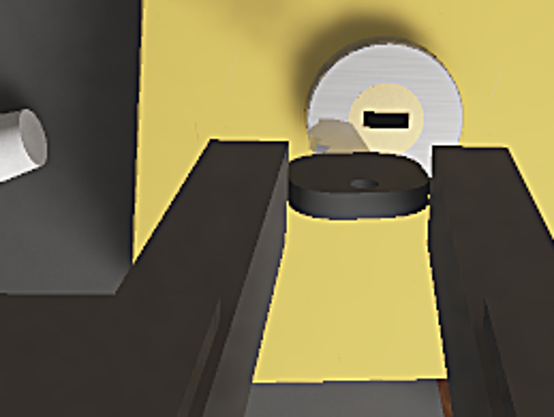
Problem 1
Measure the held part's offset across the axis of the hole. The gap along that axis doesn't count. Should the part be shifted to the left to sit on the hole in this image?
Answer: No
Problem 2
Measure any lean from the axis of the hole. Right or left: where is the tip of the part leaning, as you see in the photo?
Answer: left
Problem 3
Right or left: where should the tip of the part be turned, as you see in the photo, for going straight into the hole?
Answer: right
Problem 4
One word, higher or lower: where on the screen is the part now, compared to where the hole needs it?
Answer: higher
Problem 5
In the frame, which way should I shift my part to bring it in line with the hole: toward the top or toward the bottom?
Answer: bottom
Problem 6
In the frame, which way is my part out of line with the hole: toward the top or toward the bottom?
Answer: top
